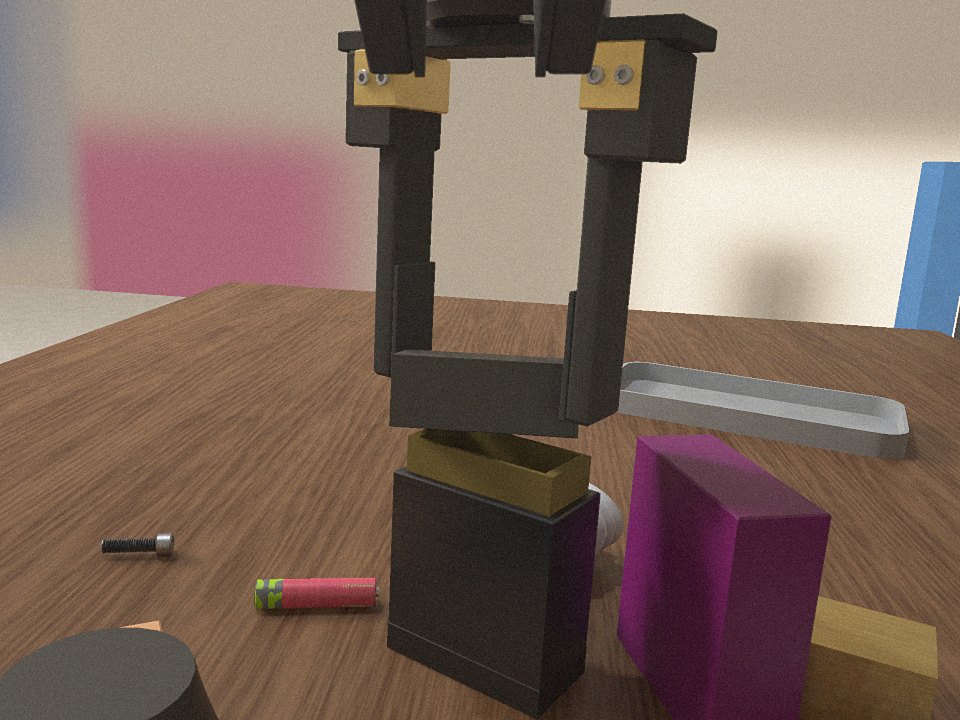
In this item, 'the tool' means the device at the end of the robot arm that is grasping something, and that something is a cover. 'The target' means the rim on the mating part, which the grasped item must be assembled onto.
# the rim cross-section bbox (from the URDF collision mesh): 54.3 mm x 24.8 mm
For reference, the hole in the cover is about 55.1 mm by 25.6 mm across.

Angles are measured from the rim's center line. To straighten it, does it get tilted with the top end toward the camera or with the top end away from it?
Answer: Top toward

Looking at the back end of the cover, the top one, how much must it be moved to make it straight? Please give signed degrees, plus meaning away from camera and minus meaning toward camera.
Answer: -10°

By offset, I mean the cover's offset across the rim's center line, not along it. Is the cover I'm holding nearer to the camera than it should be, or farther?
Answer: It's farther than it should be.

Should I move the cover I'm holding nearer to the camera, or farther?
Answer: I should move it nearer.

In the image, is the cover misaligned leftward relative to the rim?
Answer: Yes

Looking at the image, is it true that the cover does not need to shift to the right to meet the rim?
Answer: No
